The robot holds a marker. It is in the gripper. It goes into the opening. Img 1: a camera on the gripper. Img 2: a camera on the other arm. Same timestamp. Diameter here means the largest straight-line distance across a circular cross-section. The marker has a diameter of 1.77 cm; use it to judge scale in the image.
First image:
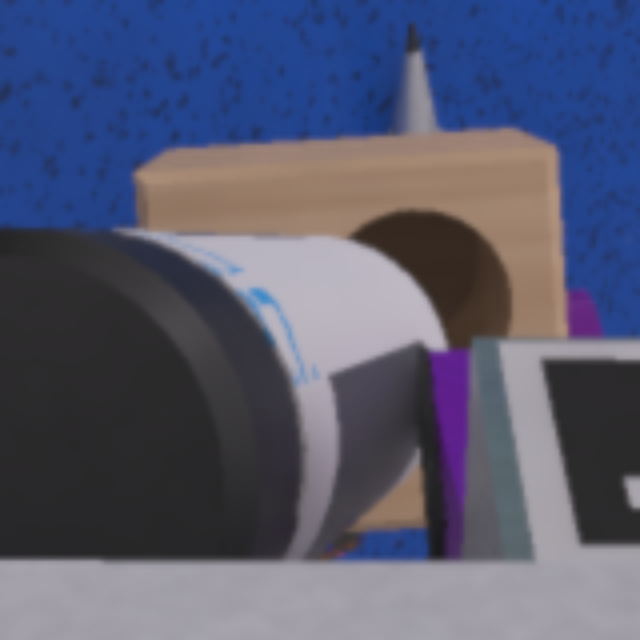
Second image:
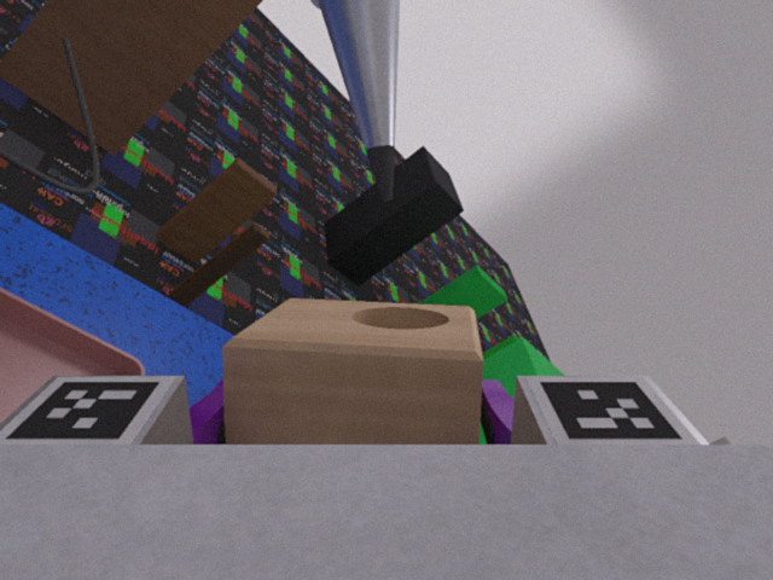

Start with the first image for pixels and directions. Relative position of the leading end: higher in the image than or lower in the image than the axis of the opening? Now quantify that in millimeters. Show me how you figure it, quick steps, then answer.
Leading end at [394, 344], opening at [416, 305]
Gap along the axis ≈ 21.4 mm
Pushed straight in, it lands at [385, 309]
Its miss has a component of 4.1 px toward the bottom of the picture
Scale that way ≈ 10.59 px/mm
Offset = 4.1 / 10.59 = 0.4 mm
Answer: Lower, 0.4 mm
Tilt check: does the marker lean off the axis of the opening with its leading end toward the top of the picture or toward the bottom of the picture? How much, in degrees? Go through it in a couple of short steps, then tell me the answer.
Leading end at [394, 344]
50 mm back along its center line: [271, 388]
If it were straight, that would be at [429, 480]
The difference has a component of 88.8 px toward the top of the picture
At about 17.46 px/mm, that's 88.8 / 17.46 = 5.1 mm
Its rear end leans asin(5.1 / 50) = 6° that way, so its leading end points toward the bottom of the picture
Answer: Down, 6 deg
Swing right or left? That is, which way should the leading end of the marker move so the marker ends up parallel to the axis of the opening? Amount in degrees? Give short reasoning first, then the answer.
Leading end at [394, 344]
50 mm back along its center line: [271, 388]
If it were straight, that would be at [429, 480]
The difference has a component of 157.7 px left
At about 17.53 px/mm, that's 157.7 / 17.53 = 9.0 mm
Its rear end leans asin(9.0 / 50) = 10° that way, so its leading end points right
Answer: Left, 10 deg
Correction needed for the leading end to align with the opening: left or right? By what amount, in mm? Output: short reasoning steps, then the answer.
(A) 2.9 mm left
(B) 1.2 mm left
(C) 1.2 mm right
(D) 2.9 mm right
Leading end at [394, 344], opening at [416, 305]
Gap along the axis ≈ 21.4 mm
Pushed straight in, it lands at [385, 309]
Its miss has a component of 30.5 px left
Scale that way ≈ 10.62 px/mm
Offset = 30.5 / 10.62 = 2.9 mm
Answer: D
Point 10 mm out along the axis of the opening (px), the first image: [422, 320]
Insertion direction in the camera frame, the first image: [-0.01, -0.02, 1.00]
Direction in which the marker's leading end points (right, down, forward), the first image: [0.17, 0.08, 0.98]
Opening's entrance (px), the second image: [400, 317]
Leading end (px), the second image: [387, 200]
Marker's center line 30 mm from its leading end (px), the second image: [364, 33]
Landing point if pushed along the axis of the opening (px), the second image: [384, 316]
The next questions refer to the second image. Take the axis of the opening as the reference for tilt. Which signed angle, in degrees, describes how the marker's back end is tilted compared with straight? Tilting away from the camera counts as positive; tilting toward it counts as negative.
+7°
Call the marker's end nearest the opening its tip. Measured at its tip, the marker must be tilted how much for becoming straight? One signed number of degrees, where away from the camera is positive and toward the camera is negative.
+7°
